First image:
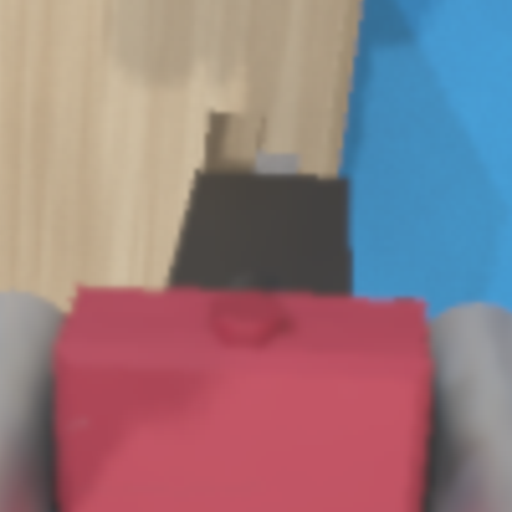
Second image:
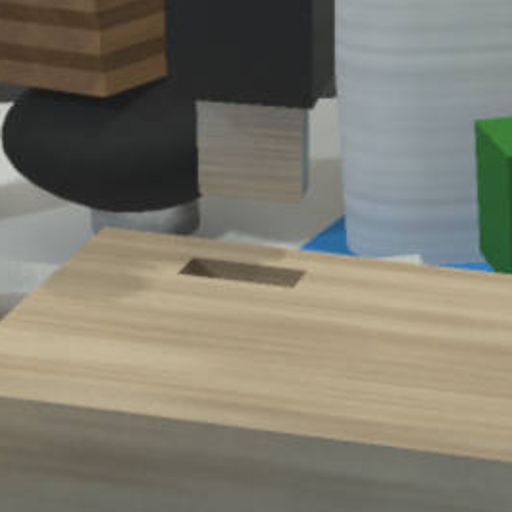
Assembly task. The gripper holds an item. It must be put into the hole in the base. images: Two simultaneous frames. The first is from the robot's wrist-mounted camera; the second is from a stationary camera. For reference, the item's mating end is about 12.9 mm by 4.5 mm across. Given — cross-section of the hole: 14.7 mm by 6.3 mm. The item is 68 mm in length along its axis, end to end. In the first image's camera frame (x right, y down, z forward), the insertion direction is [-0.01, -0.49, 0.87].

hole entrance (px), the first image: (230, 177)
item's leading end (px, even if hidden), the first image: (276, 209)
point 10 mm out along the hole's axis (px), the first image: (228, 209)
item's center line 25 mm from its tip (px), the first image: (265, 302)
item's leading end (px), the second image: (254, 193)
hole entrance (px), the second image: (242, 272)
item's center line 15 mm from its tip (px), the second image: (252, 75)
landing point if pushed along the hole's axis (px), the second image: (254, 258)
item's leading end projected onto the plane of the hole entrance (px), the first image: (276, 182)
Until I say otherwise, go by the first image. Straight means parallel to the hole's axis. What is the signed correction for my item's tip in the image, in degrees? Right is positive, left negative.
-3°
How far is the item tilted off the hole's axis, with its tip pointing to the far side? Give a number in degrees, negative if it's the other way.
0
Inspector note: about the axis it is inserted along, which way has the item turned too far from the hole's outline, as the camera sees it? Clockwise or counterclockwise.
counterclockwise
